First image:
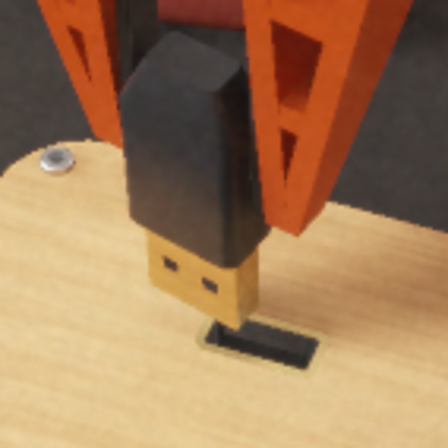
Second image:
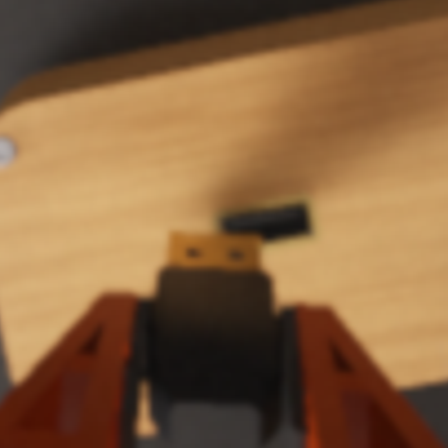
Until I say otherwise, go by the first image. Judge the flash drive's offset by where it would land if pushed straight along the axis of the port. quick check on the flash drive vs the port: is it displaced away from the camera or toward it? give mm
away from the camera, 3 mm
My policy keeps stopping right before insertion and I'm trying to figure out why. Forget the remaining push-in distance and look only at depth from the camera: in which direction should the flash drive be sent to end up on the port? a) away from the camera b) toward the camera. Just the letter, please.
b
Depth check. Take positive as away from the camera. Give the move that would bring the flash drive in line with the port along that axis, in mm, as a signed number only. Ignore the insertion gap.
-3
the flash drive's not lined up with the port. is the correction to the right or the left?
to the right
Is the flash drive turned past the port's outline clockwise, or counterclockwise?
clockwise
